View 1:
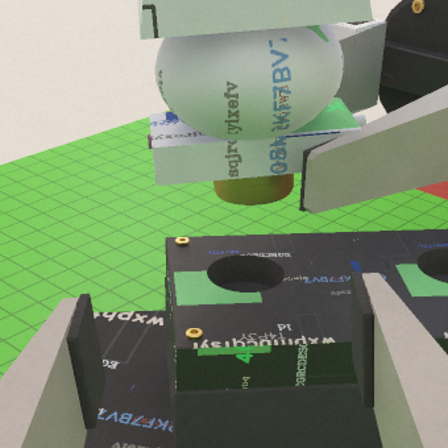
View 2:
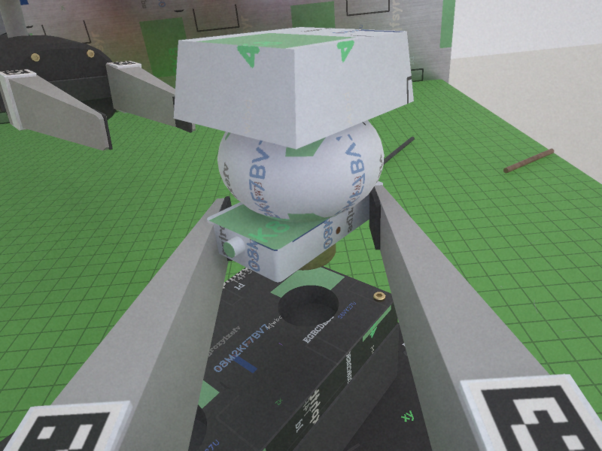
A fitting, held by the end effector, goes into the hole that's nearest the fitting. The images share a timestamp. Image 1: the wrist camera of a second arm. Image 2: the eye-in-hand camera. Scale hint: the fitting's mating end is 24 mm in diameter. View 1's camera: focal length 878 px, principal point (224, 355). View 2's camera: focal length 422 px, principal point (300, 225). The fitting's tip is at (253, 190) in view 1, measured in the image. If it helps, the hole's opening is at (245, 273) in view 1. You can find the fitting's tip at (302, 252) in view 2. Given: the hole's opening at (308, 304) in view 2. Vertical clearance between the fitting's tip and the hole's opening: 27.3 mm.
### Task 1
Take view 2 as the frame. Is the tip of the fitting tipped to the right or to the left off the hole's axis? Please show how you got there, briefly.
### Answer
Tip at (302, 252)
50 mm back along its center line: (299, 113)
If it were straight, that would be at (287, 115)
The difference has a component of 12.2 px to the right
At about 3.31 px/mm, that's 12.2 / 3.31 = 3.7 mm
Its back end leans asin(3.7 / 50) = 4° that way, so its tip points to the left
=> Left
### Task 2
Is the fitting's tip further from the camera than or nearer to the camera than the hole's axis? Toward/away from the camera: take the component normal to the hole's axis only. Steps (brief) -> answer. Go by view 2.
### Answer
View 2: tip at (302, 252), hole at (308, 304)
View 1: tip at (253, 190), hole at (245, 273)
Let g be the gap along the axis, d the offset away from view 2's camera, and s the offset to the right in view 2
s ≈ 0.1 mm
In view 2 it looks 18.7 mm out along the axis: 0.75 g + 0.66 d = 18.7
In view 1 it looks 24.9 mm out along the axis: 0.87 g - 0.38 d + 0.31 s = 24.9
Solving: g = 27.4 mm, d = -2.8 mm
=> Nearer
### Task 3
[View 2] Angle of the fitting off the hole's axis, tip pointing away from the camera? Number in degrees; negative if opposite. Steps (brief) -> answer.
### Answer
Tip at (302, 252)
50 mm back along its center line: (299, 113)
If it were straight, that would be at (287, 115)
The difference has a component of 1.3 px further from the camera
At about 0.94 px/mm, that's 1.3 / 0.94 = 1.4 mm
Its back end leans asin(1.4 / 50) = 2° that way, so its tip points nearer to the camera
=> -2
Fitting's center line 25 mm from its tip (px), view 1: (250, 107)
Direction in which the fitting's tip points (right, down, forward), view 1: [0.06, 0.84, 0.54]
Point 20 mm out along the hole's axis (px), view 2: (303, 264)
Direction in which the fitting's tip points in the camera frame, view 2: [0.02, 0.87, 0.48]
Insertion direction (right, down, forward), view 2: [0.09, 0.86, 0.51]
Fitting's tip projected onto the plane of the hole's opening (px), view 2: (308, 309)
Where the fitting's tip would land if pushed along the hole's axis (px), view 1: (250, 269)
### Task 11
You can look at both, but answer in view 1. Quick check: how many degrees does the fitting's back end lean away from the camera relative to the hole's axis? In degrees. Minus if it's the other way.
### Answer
1
